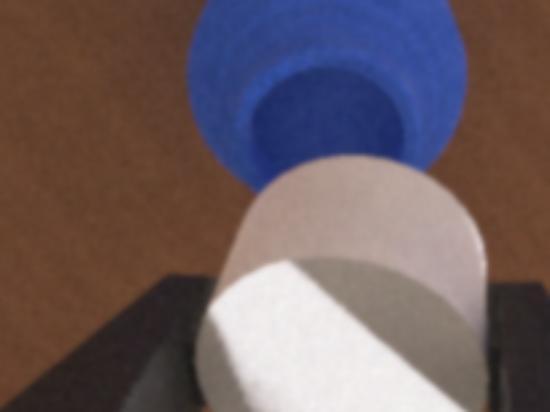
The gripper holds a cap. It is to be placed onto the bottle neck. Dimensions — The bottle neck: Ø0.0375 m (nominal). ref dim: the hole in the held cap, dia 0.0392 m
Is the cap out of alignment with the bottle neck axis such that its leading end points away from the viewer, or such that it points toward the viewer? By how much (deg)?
0 degrees
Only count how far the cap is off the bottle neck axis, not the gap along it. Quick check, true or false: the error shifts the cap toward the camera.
False
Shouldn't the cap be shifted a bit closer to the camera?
Yes
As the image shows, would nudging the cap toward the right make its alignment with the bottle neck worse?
Yes
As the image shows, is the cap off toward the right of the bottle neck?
Yes
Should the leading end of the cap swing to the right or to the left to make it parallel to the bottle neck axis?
left
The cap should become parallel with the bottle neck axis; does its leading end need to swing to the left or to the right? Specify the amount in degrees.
8 degrees left
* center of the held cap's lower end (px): [360, 266]
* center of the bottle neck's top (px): [326, 140]
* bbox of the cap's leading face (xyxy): [238, 155, 484, 362]
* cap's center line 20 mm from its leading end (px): [347, 337]
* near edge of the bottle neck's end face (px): [324, 54]
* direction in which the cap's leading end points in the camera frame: [0.00, -0.37, 0.93]
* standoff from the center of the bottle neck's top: 34.3 mm
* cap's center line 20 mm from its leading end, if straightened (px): [365, 338]
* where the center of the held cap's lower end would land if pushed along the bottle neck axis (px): [354, 173]
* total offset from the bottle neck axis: 9.1 mm
